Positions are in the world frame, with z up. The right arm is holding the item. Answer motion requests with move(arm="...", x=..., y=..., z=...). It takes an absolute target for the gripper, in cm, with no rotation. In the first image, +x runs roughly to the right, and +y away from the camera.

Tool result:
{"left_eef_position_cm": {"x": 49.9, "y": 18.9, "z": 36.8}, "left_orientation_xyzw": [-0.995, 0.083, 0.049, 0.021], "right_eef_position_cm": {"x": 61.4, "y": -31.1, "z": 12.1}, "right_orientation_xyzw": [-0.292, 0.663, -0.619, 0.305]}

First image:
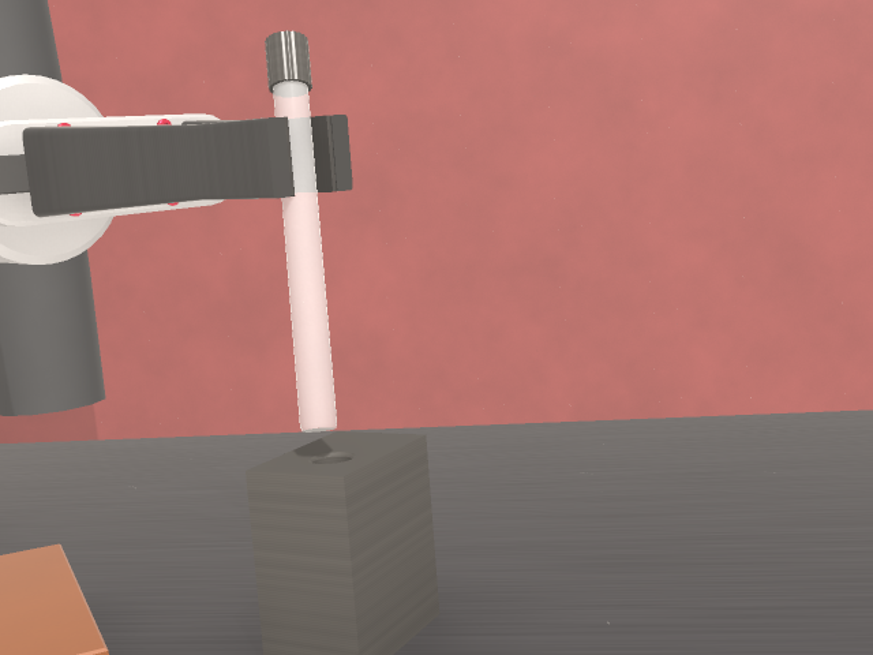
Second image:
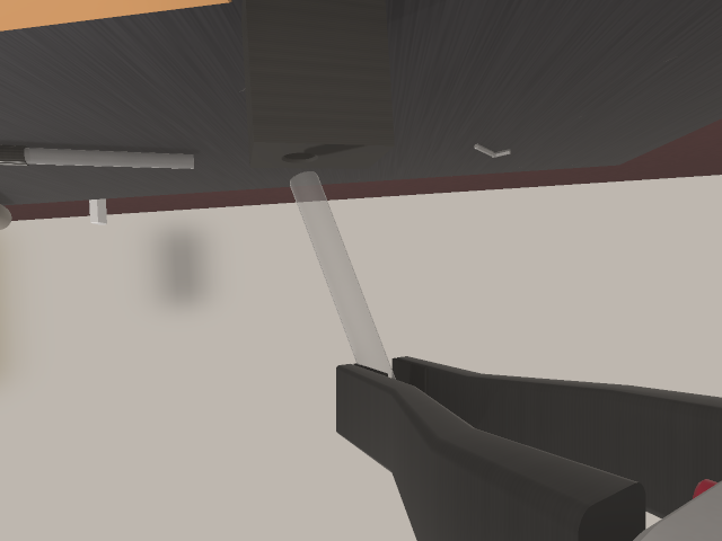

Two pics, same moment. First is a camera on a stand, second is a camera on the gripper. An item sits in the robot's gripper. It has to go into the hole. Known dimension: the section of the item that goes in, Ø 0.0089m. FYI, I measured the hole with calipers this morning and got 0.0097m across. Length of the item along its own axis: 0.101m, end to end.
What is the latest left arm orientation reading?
[-0.995, 0.083, 0.049, 0.021]
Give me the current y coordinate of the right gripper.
-31.1
